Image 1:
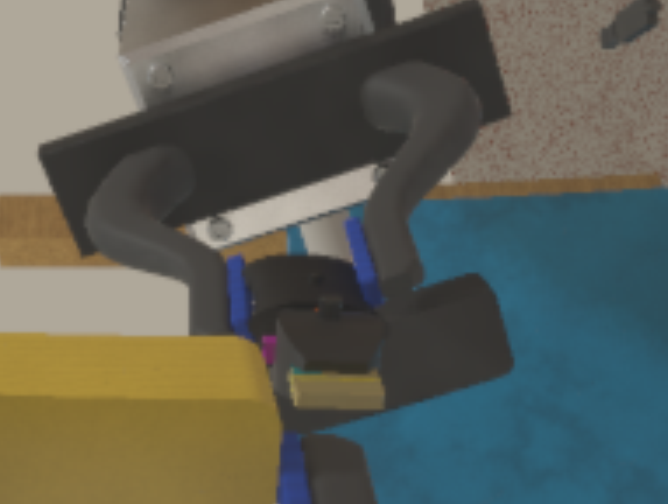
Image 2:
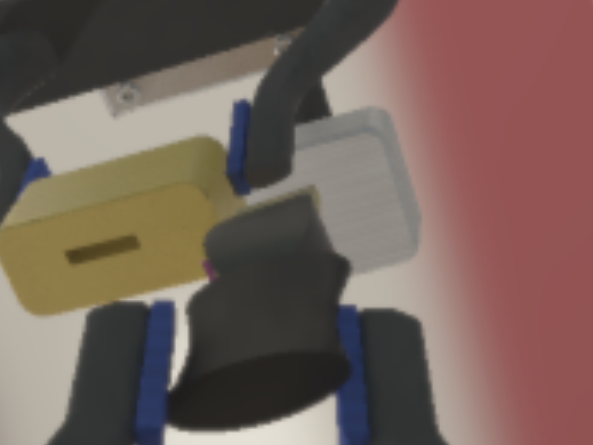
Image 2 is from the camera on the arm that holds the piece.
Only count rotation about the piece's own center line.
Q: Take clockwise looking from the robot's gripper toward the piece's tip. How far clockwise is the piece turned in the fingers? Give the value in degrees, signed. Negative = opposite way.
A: -24
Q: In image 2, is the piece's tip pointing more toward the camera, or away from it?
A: Away
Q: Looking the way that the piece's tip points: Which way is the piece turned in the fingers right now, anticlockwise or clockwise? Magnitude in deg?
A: Anticlockwise, 24 degrees
